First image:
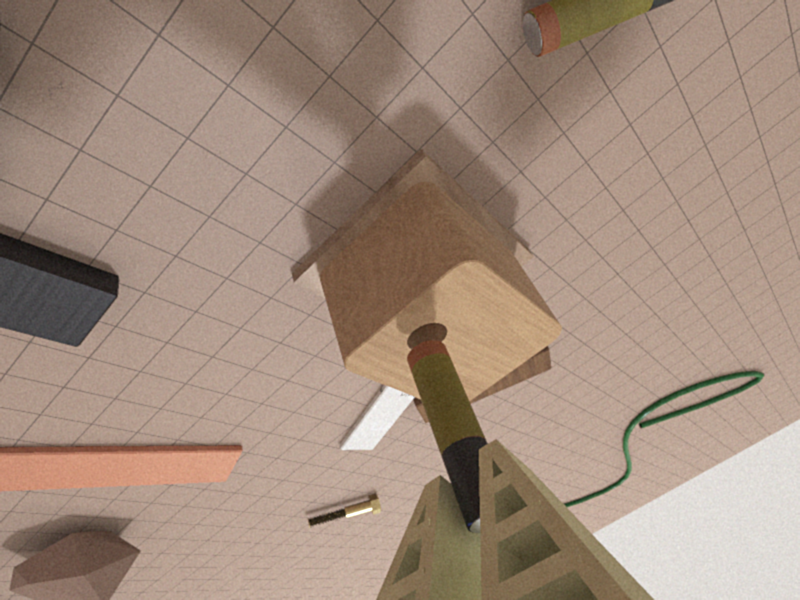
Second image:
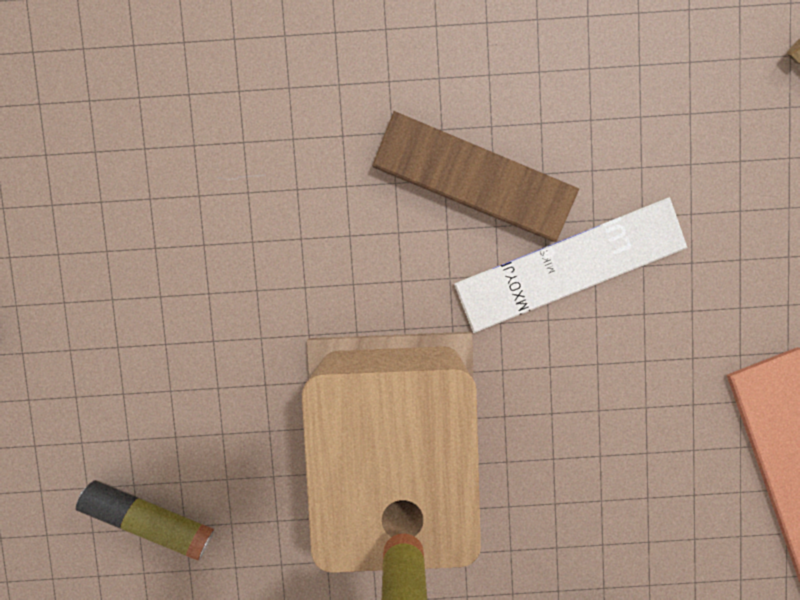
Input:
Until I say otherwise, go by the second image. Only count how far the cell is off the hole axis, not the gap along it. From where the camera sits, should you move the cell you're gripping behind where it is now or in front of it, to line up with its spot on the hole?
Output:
In front
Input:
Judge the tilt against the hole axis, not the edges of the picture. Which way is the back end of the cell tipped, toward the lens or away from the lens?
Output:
Away from the lens
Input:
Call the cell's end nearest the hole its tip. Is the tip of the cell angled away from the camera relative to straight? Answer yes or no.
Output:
no
